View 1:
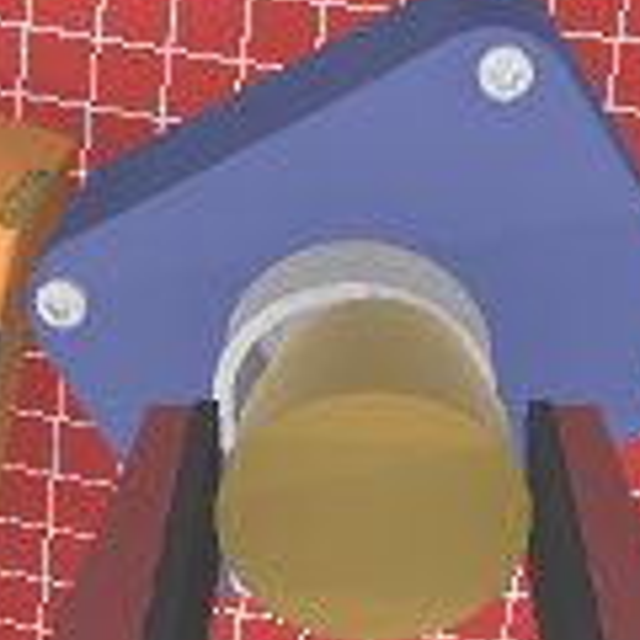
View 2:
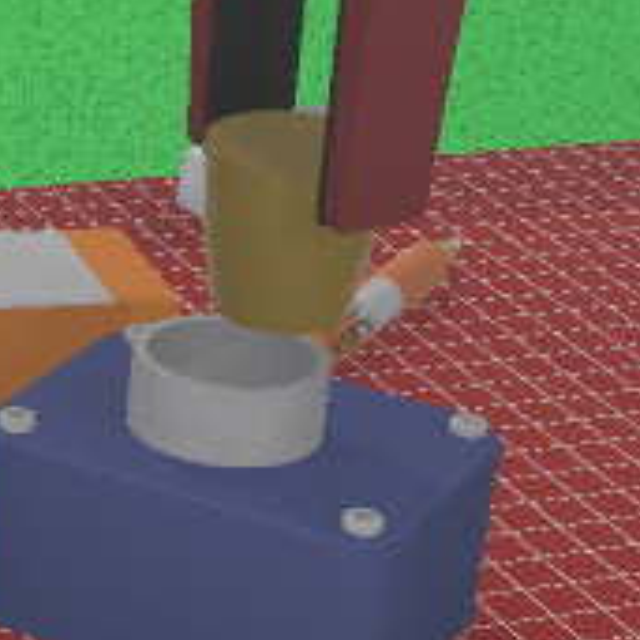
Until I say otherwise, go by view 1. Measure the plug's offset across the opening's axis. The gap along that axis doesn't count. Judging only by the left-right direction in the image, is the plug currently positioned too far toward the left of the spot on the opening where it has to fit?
No

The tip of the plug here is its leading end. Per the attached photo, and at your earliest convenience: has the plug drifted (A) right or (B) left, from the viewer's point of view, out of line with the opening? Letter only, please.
A

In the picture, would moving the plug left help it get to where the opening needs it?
Yes

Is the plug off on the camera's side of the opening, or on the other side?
the camera's side

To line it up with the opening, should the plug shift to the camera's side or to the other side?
the other side

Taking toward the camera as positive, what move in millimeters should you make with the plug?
-5.9 mm
